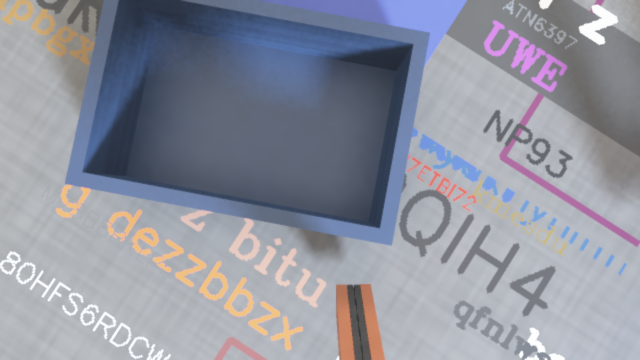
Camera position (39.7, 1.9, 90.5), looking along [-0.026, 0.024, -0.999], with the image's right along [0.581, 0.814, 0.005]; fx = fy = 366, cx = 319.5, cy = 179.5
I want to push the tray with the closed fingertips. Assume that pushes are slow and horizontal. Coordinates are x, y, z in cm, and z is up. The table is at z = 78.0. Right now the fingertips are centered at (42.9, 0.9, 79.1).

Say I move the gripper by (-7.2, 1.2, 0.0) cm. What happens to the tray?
It slides, and turns counterclockwise by about 10° (seen from above).

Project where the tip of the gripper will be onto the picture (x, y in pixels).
(249, 87)
